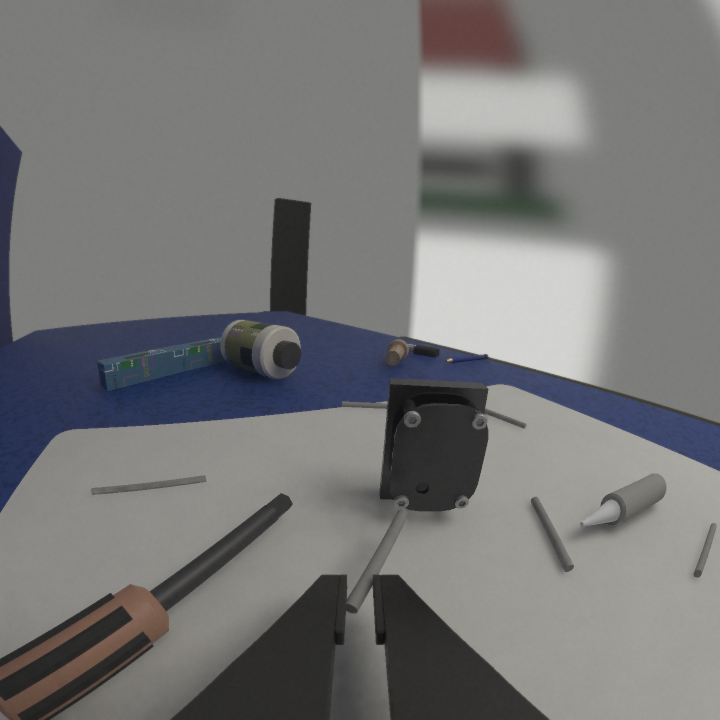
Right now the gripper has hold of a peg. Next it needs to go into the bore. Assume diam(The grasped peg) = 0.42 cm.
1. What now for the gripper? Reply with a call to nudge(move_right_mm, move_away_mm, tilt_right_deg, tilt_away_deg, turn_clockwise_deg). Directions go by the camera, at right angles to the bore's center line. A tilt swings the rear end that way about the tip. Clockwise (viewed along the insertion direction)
nudge(8.9, 0.0, 19, 7, 0)
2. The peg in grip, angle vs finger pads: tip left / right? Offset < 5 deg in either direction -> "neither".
right
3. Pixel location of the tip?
(402, 513)
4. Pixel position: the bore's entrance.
(422, 488)
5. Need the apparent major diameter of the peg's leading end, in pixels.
11 px
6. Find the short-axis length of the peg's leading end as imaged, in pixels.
9 px
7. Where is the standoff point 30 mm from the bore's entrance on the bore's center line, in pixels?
(432, 540)
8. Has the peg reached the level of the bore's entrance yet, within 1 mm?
no
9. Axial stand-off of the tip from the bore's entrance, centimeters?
1.3 cm
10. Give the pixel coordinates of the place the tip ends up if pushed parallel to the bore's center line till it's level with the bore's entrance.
(400, 492)
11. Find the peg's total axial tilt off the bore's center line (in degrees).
20 deg
